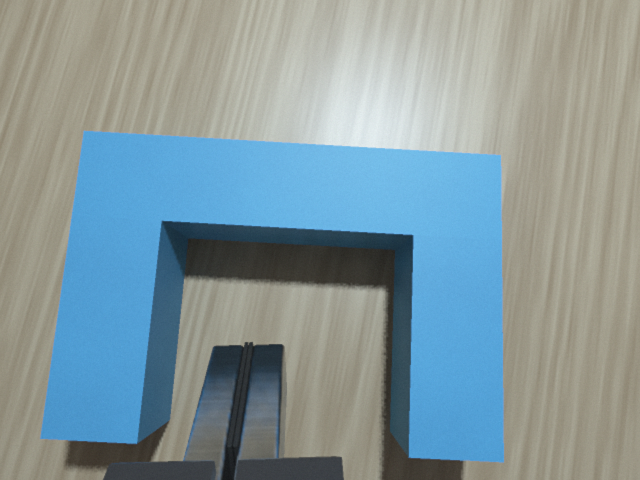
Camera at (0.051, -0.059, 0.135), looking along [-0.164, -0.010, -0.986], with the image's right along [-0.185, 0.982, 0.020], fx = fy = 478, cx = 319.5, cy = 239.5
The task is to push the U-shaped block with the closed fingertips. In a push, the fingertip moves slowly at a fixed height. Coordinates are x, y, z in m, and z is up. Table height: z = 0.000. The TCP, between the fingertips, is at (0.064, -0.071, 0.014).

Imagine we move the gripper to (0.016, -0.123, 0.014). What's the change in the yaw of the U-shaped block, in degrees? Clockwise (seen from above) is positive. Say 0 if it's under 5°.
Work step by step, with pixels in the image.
The push goes from (251, 365) to (94, 142).
In the image, it goes mostly up.
The center of mass is at (288, 263).
The push's line passes left of the center of mass.
Pushing up, left of the center of mass, turns it clockwise.
Answer: 28

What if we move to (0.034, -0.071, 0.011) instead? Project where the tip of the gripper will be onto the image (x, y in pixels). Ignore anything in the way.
(277, 247)

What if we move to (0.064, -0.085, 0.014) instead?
(196, 355)

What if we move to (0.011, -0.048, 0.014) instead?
(379, 175)
